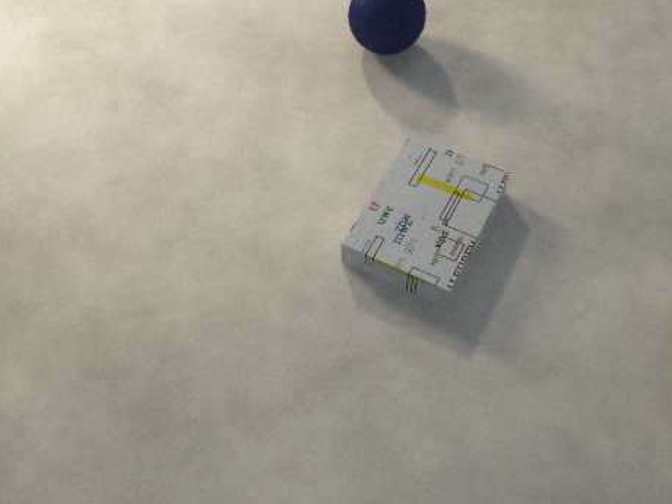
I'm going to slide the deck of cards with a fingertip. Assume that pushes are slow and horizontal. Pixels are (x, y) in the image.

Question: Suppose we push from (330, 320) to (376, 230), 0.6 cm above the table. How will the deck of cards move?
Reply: It slides, and turns clockwise by about 15° (seen from above).
